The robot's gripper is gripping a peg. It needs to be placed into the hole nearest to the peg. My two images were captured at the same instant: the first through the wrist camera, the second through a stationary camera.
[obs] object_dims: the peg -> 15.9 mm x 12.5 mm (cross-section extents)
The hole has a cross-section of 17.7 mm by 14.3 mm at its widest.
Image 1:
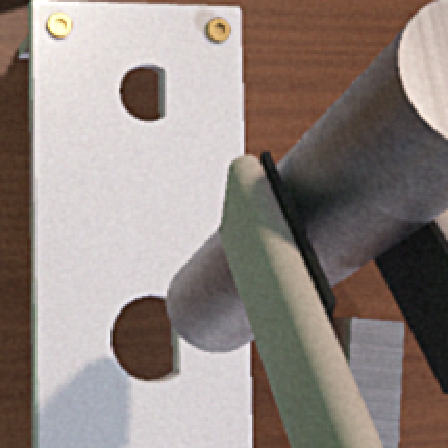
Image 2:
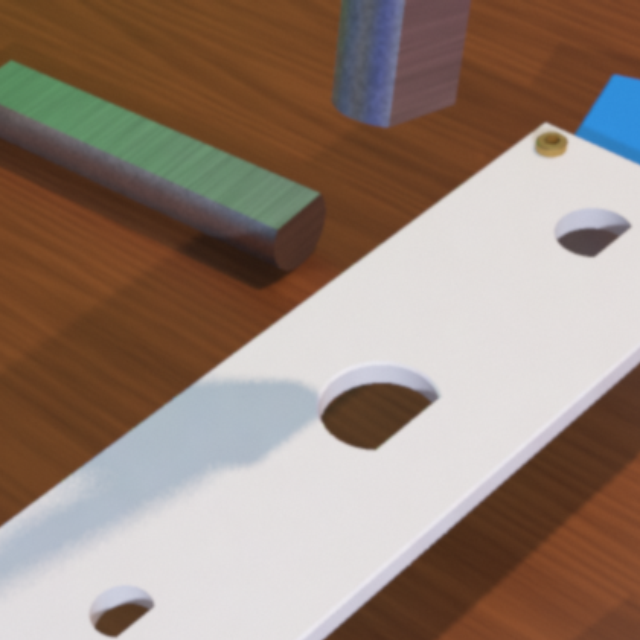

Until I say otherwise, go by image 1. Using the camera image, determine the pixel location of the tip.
(213, 305)
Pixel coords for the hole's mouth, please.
(152, 338)
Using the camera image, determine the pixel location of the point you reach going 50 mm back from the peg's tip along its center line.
(334, 202)
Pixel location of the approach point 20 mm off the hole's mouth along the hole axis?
(186, 343)
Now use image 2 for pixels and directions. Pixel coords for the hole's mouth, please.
(379, 404)
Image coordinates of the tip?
(394, 104)
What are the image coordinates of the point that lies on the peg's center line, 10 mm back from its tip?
(404, 23)
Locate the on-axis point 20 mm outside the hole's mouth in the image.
(378, 298)
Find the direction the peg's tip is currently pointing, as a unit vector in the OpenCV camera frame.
[-0.05, 0.78, 0.62]
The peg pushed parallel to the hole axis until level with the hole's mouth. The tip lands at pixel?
(393, 365)
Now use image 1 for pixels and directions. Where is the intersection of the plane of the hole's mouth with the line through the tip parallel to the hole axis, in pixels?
(134, 301)
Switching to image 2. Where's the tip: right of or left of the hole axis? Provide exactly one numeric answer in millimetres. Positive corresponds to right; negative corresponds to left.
2.2
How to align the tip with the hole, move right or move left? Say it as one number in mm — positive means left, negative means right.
2.2
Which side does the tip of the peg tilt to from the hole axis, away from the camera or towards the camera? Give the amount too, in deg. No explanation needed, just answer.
towards, 13.6°
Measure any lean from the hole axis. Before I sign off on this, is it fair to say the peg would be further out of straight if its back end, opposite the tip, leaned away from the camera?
Yes
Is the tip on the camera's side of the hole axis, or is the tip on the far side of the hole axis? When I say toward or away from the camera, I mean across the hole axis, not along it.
far side
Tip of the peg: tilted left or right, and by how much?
Left by 7.2°
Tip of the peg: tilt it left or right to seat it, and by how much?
Right by 7.2°
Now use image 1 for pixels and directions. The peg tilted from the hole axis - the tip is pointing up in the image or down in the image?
down
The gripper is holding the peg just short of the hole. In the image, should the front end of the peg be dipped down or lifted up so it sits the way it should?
up
